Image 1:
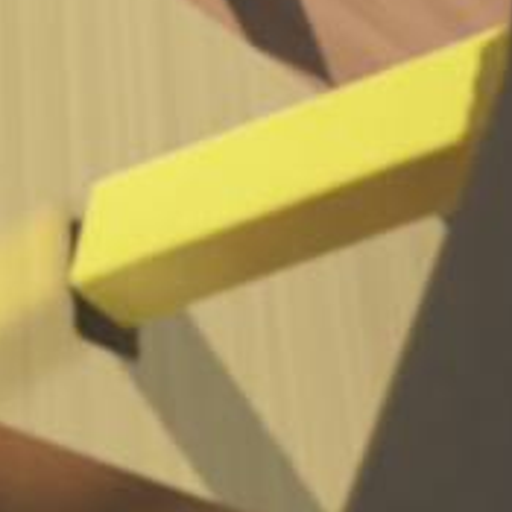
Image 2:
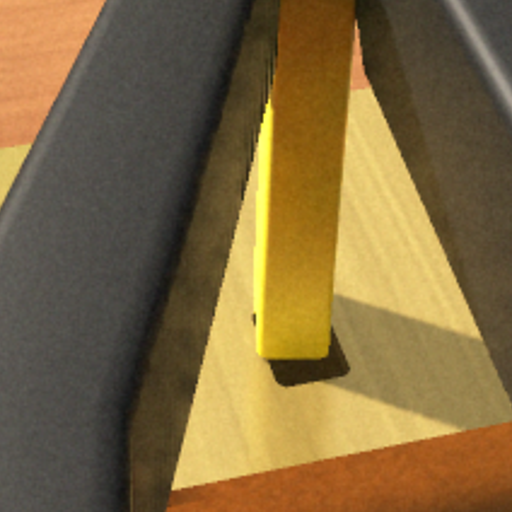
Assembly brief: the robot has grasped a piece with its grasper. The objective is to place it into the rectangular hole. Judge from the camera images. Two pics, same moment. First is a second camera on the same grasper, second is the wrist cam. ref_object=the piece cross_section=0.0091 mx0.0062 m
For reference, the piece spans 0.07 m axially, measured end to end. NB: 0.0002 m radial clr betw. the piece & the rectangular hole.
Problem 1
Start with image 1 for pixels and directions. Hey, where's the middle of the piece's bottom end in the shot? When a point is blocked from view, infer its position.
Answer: (108, 256)
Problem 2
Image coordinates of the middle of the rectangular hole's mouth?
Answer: (104, 289)
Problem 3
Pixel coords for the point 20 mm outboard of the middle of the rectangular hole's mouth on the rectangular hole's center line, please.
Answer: (350, 167)
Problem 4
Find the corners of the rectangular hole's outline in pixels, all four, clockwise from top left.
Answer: (68, 213), (132, 247), (141, 365), (73, 336)
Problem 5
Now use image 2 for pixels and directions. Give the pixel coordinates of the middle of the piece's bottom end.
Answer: (290, 318)
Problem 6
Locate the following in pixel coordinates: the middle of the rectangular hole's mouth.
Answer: (299, 342)
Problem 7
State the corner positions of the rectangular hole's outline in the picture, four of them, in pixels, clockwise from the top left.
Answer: (249, 311), (320, 297), (352, 374), (278, 389)
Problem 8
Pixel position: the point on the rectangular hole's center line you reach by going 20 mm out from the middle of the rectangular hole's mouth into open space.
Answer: (302, 164)
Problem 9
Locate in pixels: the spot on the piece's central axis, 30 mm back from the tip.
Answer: (305, 69)
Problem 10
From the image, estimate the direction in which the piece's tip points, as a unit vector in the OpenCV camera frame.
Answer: [0.00, 0.81, 0.59]
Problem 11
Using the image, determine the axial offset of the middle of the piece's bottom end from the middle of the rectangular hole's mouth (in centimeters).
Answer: 0.07 cm
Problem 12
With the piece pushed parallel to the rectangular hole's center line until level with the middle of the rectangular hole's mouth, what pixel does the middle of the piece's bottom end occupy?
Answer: (290, 324)
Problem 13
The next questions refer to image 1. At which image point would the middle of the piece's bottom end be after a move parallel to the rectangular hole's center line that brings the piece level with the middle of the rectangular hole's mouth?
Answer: (100, 260)
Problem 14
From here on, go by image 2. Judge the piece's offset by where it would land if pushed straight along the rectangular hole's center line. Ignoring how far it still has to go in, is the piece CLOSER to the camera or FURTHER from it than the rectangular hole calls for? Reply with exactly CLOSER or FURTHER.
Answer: FURTHER
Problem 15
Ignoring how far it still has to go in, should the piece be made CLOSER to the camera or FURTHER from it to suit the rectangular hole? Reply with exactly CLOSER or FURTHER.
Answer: CLOSER
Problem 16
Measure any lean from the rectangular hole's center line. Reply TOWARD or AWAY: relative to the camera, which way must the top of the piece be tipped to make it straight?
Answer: AWAY
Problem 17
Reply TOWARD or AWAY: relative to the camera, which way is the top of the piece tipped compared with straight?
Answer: TOWARD
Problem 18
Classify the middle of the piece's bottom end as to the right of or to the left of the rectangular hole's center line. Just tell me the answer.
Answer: left
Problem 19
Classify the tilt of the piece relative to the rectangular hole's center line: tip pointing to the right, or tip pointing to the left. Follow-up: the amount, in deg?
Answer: left, 2°
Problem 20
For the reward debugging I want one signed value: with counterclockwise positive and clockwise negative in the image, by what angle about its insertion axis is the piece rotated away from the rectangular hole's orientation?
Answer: -13°
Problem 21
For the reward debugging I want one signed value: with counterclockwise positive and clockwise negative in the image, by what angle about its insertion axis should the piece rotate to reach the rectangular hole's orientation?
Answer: 13°
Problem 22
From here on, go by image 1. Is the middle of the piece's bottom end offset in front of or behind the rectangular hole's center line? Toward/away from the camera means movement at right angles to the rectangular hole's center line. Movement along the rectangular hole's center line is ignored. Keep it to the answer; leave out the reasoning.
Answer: behind
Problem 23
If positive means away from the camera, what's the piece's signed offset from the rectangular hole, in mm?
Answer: +1.2 mm
